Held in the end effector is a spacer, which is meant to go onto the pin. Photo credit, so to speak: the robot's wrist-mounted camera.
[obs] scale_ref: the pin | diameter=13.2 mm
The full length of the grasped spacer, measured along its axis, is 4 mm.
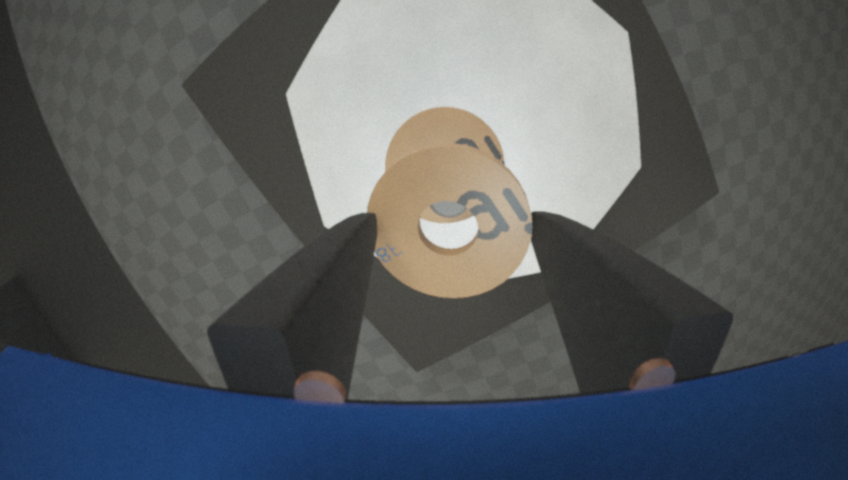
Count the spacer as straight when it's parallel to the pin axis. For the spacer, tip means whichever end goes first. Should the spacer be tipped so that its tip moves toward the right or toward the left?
Its tip should move toward the left.
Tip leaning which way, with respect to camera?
Toward the camera.
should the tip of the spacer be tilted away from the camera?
yes
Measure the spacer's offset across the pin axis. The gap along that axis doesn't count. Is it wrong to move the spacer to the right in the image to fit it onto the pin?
No
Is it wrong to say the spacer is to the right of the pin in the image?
Yes
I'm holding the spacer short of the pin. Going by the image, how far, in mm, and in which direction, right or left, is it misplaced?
1 mm, left
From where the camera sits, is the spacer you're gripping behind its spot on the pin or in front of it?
Behind
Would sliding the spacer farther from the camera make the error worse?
Yes
